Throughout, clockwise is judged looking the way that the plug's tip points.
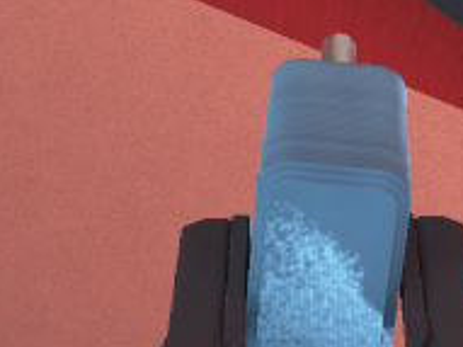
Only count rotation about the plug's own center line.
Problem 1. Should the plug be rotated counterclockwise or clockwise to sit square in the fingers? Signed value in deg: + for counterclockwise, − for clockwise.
6
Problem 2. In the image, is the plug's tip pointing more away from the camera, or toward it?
away
